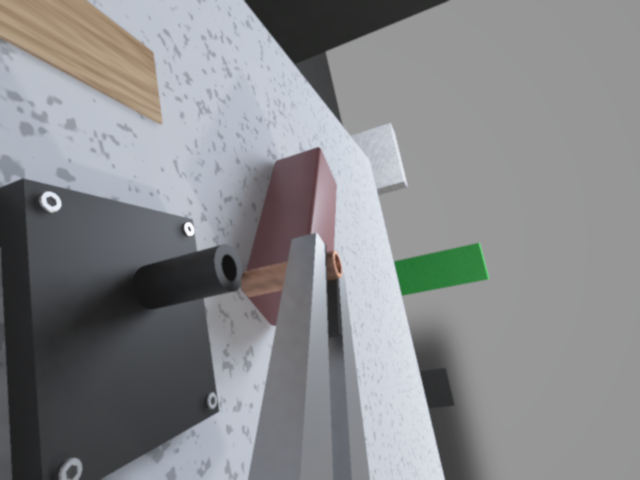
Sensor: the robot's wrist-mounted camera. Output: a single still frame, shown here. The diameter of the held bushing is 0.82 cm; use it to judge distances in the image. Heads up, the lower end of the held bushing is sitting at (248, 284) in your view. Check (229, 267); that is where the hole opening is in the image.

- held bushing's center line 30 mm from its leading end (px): (337, 263)
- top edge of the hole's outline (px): (226, 254)
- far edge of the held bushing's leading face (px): (254, 282)
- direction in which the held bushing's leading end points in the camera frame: [-0.93, 0.23, 0.29]
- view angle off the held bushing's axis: 61 degrees
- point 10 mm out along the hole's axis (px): (257, 260)
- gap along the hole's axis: 3.1 mm
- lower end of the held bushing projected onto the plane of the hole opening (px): (239, 285)

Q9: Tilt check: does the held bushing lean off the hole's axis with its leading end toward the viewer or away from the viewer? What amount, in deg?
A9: 0 degrees

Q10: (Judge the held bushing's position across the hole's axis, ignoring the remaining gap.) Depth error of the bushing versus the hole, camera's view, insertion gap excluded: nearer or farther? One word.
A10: farther

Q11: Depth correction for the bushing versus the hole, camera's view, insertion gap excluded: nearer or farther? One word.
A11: nearer
